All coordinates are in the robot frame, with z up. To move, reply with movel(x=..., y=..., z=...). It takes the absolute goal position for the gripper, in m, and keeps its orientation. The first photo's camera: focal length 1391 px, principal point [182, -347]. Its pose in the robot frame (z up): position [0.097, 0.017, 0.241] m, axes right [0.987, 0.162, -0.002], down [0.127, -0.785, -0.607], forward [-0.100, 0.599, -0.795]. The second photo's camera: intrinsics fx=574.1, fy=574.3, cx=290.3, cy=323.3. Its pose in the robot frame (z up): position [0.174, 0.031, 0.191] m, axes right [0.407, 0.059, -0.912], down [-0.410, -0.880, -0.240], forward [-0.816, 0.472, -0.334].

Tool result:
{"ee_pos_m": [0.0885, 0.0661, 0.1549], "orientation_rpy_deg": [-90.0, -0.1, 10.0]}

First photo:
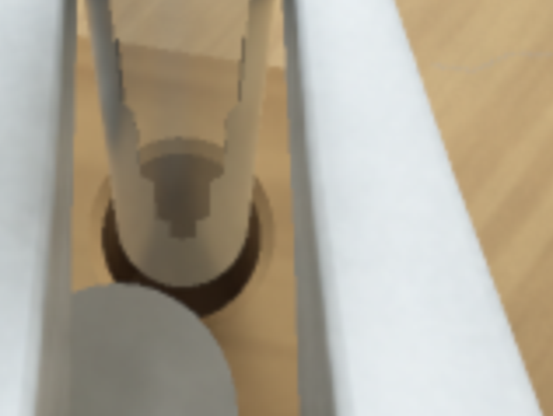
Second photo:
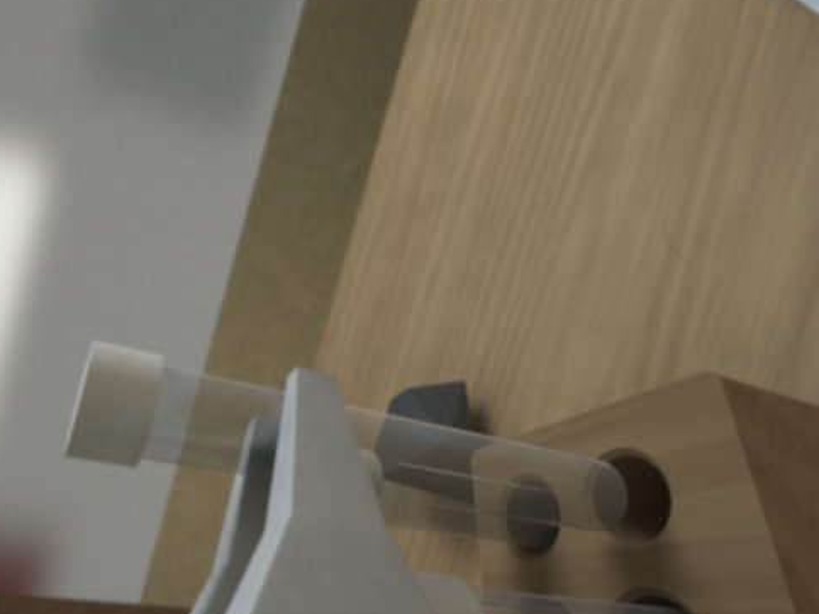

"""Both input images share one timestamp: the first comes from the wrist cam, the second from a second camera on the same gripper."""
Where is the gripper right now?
[0.0885, 0.0661, 0.1549]
